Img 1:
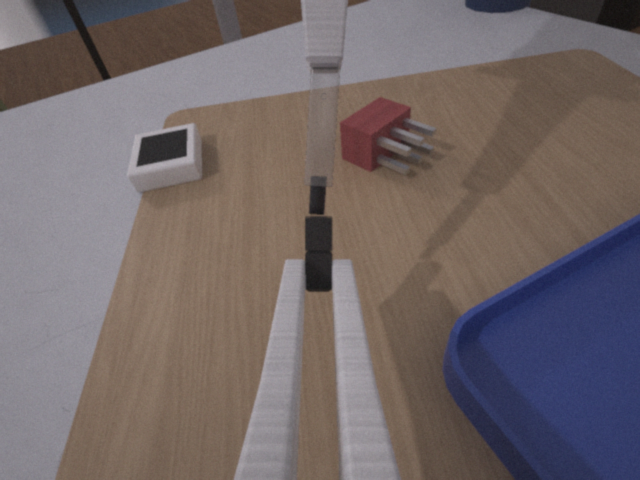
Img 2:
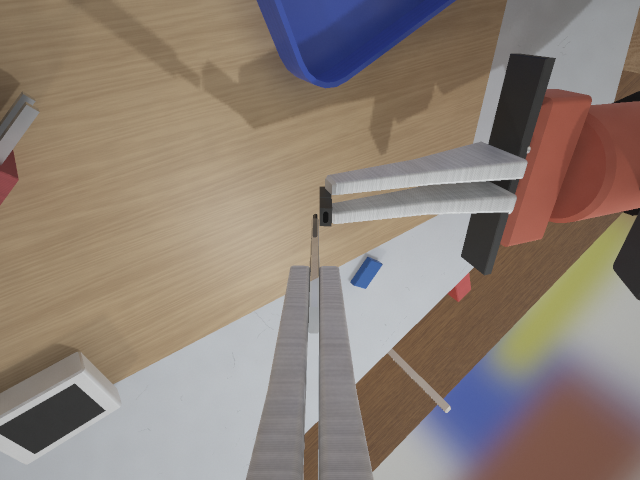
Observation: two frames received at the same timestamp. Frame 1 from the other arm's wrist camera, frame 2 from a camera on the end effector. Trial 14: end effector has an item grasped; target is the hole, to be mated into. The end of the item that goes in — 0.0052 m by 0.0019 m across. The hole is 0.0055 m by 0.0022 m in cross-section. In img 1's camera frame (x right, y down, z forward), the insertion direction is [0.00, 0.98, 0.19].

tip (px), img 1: [316, 214]
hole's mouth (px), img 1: [318, 217]
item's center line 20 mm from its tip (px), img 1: [320, 151]
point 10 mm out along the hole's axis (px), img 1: [318, 184]
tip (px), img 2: [315, 219]
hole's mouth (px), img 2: [325, 217]
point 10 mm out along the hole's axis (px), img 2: [326, 228]
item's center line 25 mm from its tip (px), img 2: [314, 247]
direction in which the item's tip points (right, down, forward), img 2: [-0.01, -0.46, 0.89]
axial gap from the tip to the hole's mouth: 0.3 mm
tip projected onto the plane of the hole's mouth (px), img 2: [315, 218]
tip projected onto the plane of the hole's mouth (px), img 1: [316, 215]

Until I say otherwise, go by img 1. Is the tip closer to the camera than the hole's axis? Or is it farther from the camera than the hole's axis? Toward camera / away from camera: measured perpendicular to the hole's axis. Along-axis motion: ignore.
farther

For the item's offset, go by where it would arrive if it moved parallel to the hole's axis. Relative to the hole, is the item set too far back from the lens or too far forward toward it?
Too far back from the lens, 4.4 mm.

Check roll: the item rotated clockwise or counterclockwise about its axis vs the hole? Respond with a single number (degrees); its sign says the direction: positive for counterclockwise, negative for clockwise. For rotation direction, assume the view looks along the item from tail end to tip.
0

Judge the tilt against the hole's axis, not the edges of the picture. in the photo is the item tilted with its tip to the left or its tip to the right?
left

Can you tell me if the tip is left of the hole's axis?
yes

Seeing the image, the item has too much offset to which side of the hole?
The left

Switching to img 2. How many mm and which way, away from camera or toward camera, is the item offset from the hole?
0.6 mm away from the camera.

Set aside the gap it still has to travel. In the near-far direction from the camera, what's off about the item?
It's too far from the camera.

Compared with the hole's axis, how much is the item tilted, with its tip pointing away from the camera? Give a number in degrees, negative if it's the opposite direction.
4

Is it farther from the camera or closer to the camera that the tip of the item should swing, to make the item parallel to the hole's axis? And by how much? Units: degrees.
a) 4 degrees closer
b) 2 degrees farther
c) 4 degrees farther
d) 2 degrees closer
a
